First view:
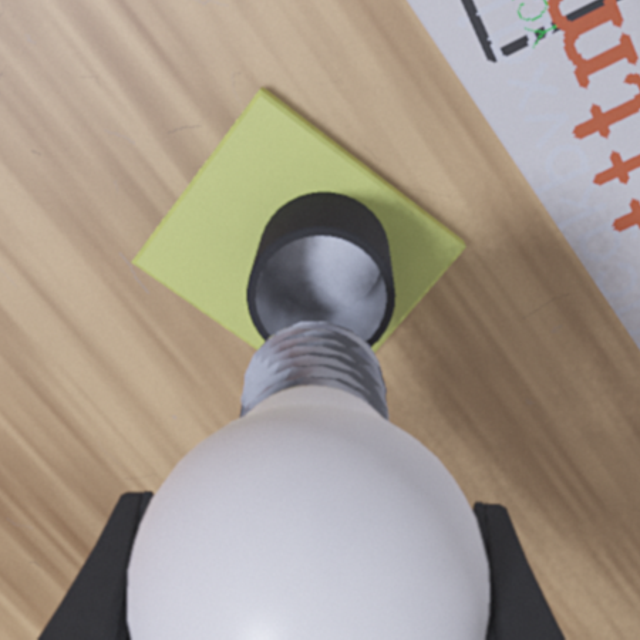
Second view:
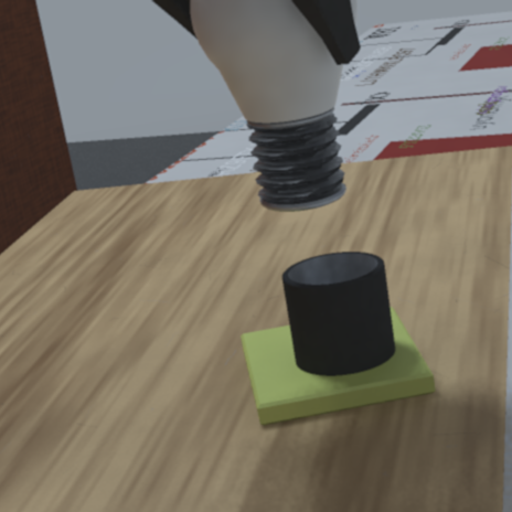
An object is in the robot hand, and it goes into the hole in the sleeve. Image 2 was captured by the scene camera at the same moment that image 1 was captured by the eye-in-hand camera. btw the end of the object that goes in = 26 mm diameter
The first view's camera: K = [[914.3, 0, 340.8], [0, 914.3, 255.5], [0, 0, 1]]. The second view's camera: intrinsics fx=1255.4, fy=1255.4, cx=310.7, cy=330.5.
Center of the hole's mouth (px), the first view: [320, 298]
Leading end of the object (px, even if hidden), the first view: [315, 382]
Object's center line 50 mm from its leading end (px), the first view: [310, 559]
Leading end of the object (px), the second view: [303, 198]
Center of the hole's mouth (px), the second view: [332, 268]
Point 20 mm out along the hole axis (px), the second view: [323, 204]
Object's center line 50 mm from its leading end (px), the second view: [276, 23]
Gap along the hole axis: 24.0 mm
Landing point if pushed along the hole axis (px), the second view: [315, 276]
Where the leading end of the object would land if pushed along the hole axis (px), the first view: [319, 330]
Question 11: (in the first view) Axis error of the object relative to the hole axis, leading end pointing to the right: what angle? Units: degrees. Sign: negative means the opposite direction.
-1
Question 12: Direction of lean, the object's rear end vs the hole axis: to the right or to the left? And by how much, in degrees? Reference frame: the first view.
Right, 1 degree
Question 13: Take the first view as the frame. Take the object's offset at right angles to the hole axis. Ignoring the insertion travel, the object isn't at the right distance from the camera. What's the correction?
Bring it closer to the camera.
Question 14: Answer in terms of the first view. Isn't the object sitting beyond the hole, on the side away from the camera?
Yes
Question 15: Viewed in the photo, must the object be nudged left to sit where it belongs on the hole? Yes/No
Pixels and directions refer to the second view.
No
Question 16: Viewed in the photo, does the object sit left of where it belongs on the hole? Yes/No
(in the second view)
Yes
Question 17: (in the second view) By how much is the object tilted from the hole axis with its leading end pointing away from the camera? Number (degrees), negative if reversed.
2
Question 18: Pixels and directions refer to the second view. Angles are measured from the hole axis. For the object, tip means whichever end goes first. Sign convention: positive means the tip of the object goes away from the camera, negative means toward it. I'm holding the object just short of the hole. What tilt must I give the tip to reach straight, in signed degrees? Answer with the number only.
-2
